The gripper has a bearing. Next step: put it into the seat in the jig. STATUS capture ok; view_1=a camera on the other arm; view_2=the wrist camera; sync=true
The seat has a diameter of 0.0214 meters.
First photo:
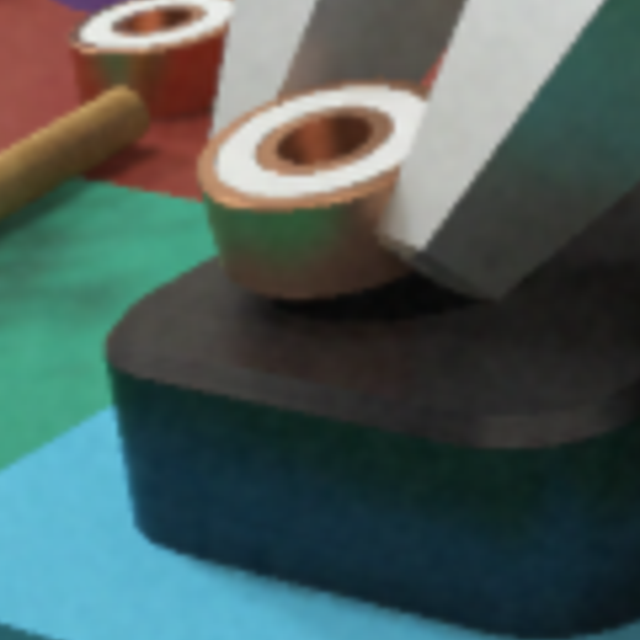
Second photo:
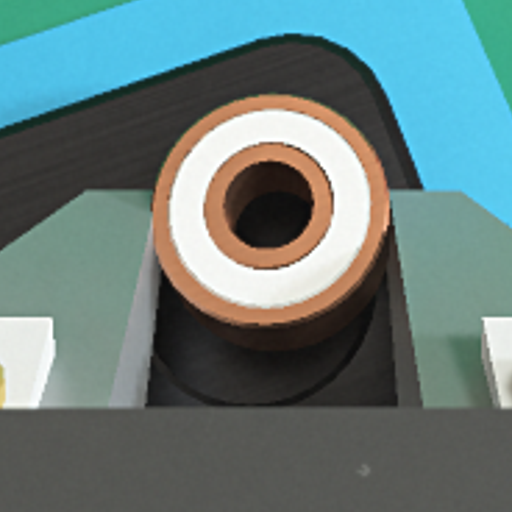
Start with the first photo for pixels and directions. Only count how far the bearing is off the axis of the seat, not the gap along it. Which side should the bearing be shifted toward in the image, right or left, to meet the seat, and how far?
Right, 4.0 mm
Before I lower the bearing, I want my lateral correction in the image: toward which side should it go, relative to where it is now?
The right.
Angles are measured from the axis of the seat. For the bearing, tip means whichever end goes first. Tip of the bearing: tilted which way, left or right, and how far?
4° to the right
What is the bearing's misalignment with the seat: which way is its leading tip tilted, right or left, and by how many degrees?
Right, 4 degrees
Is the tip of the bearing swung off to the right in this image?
Yes.
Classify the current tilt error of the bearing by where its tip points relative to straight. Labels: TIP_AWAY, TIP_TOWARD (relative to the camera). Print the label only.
TIP_AWAY
